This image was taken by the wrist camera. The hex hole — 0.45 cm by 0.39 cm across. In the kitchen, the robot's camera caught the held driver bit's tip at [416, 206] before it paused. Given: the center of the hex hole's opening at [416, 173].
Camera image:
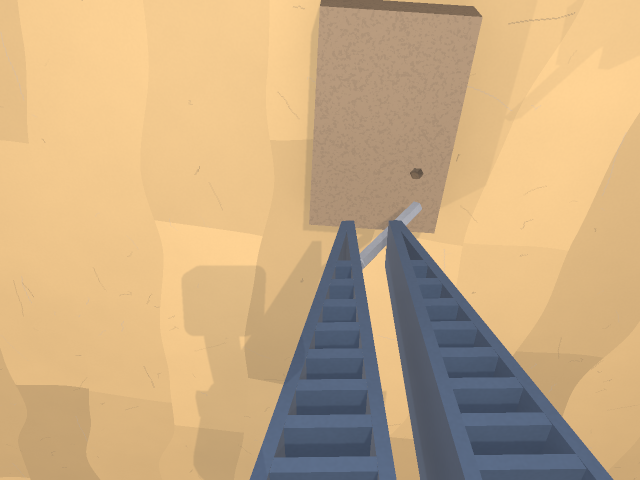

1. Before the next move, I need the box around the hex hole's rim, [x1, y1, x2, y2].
[410, 168, 423, 179]
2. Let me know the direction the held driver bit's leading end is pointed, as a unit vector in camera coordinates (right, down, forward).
[0.56, -0.47, 0.68]
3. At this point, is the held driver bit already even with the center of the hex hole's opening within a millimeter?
no
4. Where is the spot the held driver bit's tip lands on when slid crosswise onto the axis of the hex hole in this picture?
[419, 187]
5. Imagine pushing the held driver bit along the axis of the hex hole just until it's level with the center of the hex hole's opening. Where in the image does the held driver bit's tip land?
[413, 192]
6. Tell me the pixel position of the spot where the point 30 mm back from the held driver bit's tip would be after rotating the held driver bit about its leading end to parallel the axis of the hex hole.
[427, 265]
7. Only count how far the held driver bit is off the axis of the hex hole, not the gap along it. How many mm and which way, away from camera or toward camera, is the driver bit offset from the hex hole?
6.7 mm away from the camera.
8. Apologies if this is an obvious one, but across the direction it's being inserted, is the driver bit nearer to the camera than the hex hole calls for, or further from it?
further
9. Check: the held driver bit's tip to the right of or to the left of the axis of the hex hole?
left
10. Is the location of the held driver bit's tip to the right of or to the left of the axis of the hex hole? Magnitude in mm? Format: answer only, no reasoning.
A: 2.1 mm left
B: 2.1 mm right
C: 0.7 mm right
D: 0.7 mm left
A
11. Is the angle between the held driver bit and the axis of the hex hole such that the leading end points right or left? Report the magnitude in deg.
right, 30 degrees
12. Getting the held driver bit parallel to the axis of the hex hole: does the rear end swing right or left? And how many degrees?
right, 30 degrees
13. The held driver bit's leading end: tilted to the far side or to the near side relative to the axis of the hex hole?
far side
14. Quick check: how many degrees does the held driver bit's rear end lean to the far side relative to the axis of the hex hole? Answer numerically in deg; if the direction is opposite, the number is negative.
-11
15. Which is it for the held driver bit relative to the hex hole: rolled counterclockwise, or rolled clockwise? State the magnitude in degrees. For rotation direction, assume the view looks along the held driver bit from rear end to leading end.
counterclockwise, 3 degrees
